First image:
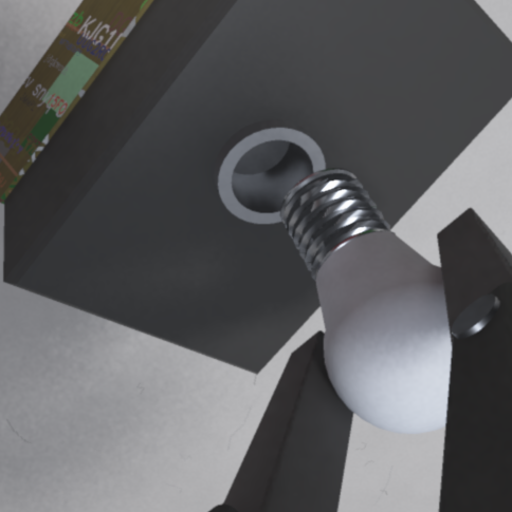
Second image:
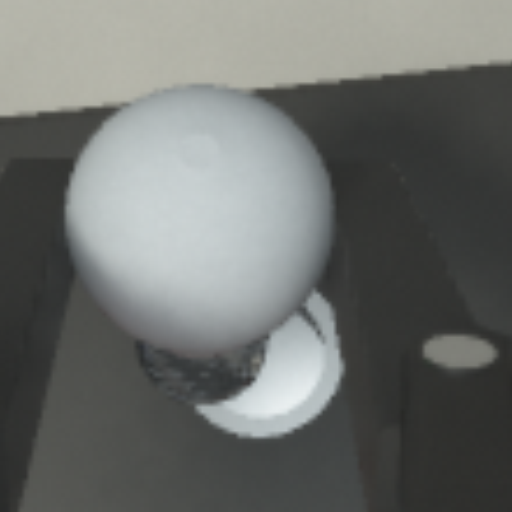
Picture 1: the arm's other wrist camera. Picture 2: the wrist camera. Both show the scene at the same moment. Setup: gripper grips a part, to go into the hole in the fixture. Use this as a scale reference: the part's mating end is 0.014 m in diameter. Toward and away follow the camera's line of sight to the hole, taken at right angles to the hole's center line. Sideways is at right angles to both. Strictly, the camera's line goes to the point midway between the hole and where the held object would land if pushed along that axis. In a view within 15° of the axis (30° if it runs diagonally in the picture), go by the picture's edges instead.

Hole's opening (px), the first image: [273, 177]
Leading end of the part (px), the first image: [318, 197]
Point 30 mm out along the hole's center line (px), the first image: [331, 282]
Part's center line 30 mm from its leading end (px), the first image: [412, 352]
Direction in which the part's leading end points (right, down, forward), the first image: [-0.46, -0.73, 0.51]
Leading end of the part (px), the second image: [201, 345]
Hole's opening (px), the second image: [259, 352]
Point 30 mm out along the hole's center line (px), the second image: [241, 320]
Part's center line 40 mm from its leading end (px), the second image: [199, 154]
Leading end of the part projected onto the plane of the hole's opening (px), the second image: [213, 359]
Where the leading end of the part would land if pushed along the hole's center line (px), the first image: [291, 154]

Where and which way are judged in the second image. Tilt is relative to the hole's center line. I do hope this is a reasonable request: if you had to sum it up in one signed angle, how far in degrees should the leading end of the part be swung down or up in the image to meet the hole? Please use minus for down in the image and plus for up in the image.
+16°

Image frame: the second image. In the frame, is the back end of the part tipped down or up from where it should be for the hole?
up

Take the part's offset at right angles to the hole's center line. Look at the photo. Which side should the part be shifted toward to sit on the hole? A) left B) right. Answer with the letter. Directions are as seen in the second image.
B

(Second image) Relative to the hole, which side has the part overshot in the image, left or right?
Left

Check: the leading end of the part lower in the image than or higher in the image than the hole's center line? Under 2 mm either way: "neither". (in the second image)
neither

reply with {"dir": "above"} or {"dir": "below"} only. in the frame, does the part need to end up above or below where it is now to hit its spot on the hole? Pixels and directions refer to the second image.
{"dir": "above"}

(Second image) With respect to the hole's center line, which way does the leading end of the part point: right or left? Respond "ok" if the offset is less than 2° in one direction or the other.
Left

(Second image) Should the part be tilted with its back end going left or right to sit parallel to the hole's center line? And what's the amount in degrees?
Left, 5°
